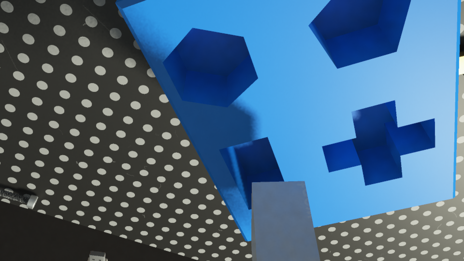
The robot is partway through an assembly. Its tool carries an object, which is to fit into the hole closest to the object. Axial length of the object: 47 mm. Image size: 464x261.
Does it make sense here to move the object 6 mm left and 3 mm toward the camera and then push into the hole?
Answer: No. Tilt the object's tail end 2° toward the camera, pivoting on its leading end. Turn it 17° counterclockwise, as seen from its tail end. Then make that move, and slide it straight in.
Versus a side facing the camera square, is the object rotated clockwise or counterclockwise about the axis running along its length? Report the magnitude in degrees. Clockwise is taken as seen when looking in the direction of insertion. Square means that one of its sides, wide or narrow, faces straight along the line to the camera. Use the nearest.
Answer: Clockwise, 7°
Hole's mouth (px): [257, 176]
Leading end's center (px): [275, 213]
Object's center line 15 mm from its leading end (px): [279, 249]
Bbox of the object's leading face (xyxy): [252, 180, 302, 240]
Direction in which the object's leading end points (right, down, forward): [-0.01, -0.66, 0.75]
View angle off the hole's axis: 46°
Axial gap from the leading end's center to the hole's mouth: 17 mm
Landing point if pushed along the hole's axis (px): [271, 180]
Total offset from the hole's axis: 6 mm
